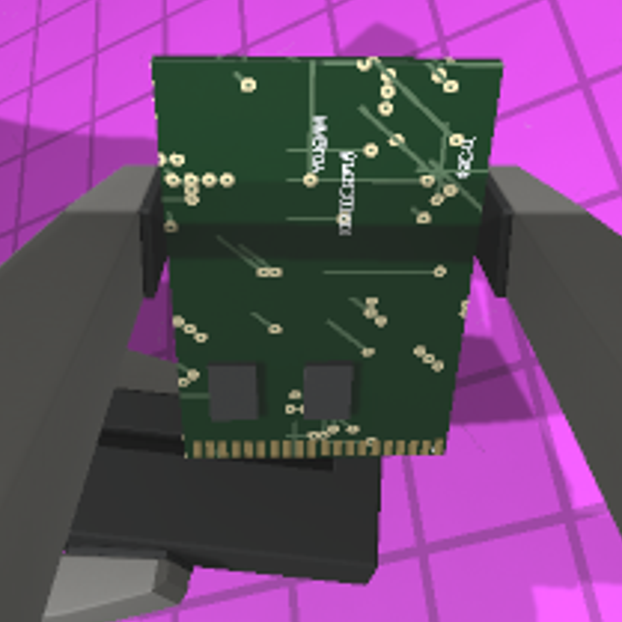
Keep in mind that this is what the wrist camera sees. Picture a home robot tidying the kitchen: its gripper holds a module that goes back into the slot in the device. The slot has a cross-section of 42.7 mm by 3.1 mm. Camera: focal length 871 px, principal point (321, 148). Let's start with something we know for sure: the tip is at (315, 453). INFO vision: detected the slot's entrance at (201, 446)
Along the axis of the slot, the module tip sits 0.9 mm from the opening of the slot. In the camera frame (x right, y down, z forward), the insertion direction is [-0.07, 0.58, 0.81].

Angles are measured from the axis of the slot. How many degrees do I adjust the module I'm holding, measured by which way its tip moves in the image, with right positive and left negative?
-2°

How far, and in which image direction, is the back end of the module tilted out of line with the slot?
2° to the left

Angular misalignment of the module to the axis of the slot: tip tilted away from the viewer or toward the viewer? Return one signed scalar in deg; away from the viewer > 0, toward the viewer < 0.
-23

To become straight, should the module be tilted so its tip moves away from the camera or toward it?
It should be tilted so its tip moves away from the camera.

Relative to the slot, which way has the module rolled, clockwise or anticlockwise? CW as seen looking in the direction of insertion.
anticlockwise

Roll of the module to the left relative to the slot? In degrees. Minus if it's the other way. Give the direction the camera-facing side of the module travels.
-6

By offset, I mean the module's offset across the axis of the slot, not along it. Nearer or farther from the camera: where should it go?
farther

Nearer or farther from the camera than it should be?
nearer

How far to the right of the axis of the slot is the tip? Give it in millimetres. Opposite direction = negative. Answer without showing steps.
18.2

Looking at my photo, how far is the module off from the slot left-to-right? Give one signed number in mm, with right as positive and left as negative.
+18.2 mm
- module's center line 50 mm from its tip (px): (324, 197)
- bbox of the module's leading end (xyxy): [186, 448, 443, 458]
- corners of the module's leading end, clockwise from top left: (187, 450), (442, 448), (443, 456), (186, 458)
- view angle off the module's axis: 39 degrees
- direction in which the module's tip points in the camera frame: [-0.03, 0.85, 0.53]
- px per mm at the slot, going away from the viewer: 6.3
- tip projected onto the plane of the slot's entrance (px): (315, 455)
